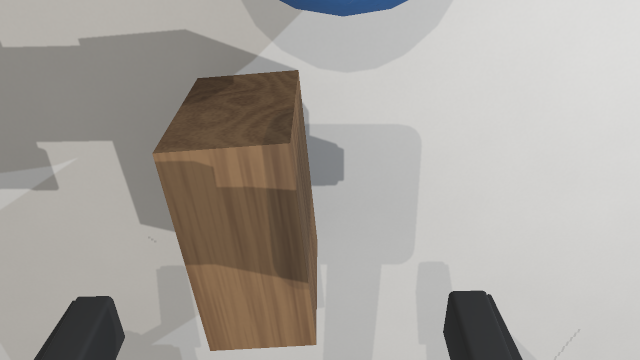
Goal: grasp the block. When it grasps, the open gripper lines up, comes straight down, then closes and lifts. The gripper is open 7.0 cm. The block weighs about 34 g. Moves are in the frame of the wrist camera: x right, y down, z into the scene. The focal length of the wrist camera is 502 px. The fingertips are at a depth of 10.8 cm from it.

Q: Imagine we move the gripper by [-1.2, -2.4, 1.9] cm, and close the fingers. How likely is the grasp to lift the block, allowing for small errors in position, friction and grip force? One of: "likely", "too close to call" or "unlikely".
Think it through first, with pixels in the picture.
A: Open fingertips: [103, 202] and [380, 198]
Their height above the table: 1.7 cm
Way in: clear.
The fingers overlap it by 2.3 cm from their tips.
Width at the pads: 2.6 cm
Once gripped, the pads press on it head-on.
Weight: about 34 g
Center of mass: [255, 207], 0.1 cm horizontally from the middle of where it's gripped
The pads can hold that.
Answer: likely
